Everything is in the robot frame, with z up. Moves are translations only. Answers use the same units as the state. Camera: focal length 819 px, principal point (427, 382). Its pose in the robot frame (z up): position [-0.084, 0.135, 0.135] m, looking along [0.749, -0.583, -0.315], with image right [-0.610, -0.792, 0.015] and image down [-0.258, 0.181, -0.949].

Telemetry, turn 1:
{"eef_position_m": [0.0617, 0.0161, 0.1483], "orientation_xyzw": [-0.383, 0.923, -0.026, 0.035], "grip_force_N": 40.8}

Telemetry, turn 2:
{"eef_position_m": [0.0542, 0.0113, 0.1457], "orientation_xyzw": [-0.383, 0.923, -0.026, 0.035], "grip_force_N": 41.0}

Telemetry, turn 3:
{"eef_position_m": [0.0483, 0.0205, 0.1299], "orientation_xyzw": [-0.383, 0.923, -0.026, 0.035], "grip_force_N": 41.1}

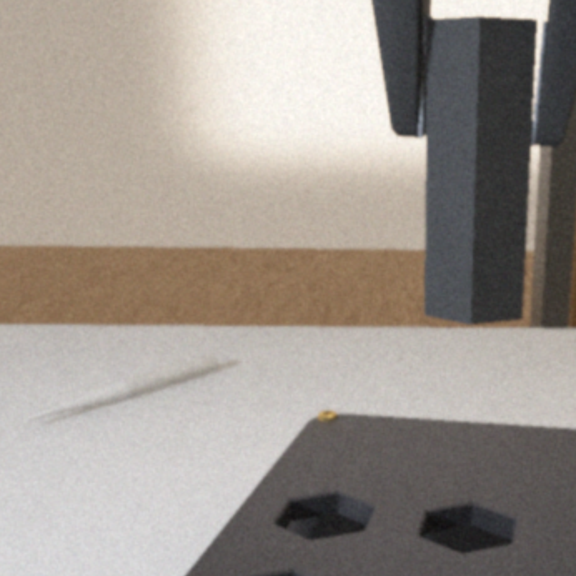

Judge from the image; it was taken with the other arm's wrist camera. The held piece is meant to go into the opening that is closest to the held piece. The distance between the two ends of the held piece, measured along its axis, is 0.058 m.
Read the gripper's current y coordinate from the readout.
0.0205

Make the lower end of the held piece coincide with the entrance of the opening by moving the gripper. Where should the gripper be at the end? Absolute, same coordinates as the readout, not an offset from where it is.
[0.0482, 0.0206, 0.0769]
